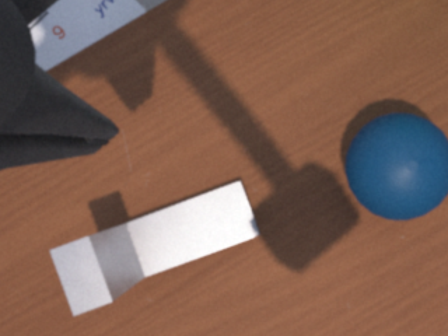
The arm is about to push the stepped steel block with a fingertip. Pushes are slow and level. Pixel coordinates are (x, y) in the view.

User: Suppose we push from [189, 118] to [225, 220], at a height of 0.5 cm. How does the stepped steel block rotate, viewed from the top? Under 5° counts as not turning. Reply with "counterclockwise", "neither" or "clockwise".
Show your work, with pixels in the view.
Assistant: In the view, it goes mostly down.
The center of mass is at [138, 250]. Projected to the push's height, it's at [147, 245].
The push's line passes right of the center of mass.
Pushing down, right of the center of mass, turns it clockwise.
Answer: clockwise
